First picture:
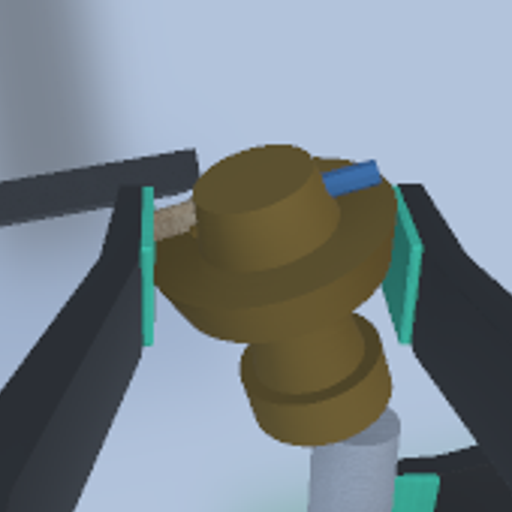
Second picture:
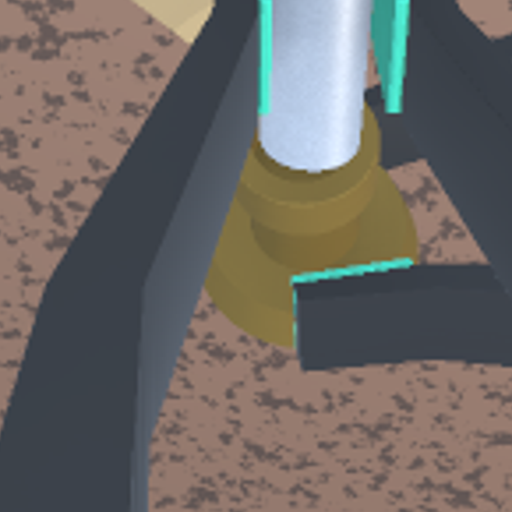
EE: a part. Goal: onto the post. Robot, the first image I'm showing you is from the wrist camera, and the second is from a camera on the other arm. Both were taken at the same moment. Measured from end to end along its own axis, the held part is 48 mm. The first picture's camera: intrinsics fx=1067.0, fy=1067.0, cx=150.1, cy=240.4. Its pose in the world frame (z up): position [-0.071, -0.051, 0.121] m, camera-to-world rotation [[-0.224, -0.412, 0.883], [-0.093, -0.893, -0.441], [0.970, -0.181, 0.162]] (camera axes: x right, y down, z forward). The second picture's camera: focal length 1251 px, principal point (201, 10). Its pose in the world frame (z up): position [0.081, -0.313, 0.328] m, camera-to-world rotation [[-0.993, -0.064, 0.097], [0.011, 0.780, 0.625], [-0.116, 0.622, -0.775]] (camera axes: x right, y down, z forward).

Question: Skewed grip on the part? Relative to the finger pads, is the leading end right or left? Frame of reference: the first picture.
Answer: Right
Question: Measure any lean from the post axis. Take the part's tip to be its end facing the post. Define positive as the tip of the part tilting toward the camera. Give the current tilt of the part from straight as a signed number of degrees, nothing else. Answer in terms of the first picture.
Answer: -10
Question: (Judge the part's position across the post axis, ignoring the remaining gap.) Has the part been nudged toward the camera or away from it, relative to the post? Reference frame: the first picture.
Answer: Toward it
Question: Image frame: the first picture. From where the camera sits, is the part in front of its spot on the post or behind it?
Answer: in front
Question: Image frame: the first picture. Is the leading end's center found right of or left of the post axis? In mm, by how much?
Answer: Left, 6.6 mm
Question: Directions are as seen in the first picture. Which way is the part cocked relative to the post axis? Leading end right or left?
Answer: Right
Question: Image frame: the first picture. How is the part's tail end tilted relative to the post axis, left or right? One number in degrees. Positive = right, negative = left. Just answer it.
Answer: -16
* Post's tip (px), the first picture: (356, 420)
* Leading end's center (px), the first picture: (322, 396)
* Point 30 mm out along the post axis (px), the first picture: (368, 276)
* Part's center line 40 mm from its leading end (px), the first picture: (265, 218)
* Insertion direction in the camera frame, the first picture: [0.01, 0.90, 0.43]
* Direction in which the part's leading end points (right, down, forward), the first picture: [0.31, 0.80, 0.51]
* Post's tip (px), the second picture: (309, 137)
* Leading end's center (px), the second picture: (301, 137)
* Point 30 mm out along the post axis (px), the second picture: (301, 270)
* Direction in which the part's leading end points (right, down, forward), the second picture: [-0.08, -0.61, -0.79]
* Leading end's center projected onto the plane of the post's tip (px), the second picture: (303, 111)
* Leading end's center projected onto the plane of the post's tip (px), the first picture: (320, 421)
